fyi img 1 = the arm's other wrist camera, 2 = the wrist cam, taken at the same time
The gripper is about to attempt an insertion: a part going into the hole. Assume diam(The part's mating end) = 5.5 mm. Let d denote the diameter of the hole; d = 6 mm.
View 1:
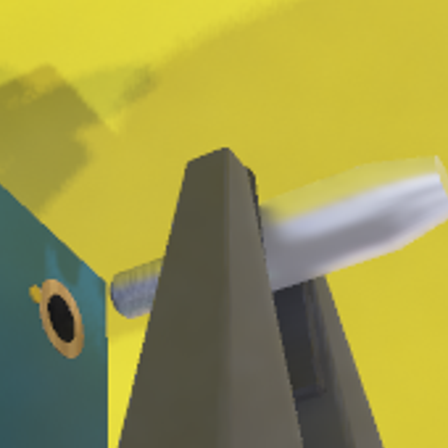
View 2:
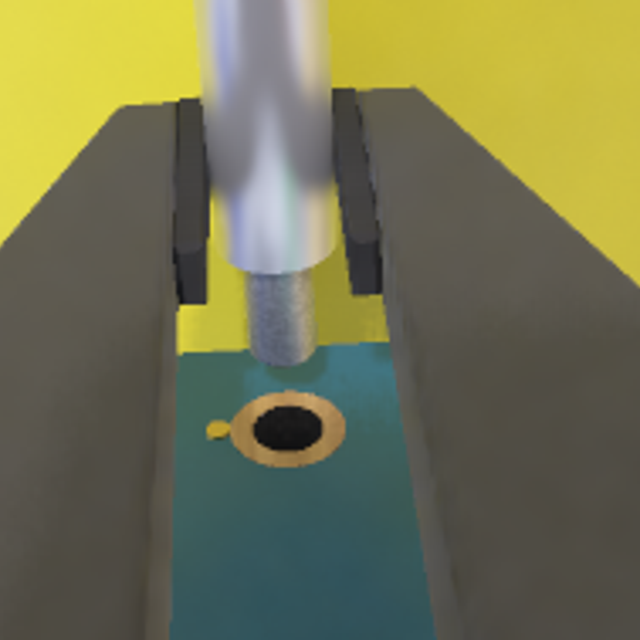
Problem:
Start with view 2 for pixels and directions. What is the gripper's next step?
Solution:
It's lined up and straight, so guide it straight in.

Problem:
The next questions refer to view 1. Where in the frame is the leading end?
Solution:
(117, 298)

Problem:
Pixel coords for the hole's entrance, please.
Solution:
(61, 318)

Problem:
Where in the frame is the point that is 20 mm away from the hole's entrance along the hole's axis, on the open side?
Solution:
(210, 265)

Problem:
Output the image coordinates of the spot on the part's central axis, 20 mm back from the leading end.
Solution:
(274, 243)

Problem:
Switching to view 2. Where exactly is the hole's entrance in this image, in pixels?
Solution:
(287, 428)

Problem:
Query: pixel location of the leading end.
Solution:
(283, 352)

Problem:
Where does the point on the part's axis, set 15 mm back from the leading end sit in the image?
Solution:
(272, 194)

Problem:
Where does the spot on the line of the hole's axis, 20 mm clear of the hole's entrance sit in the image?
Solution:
(273, 225)

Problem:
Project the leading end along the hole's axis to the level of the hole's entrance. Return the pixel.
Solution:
(288, 428)

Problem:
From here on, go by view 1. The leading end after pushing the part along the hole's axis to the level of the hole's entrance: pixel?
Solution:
(61, 318)
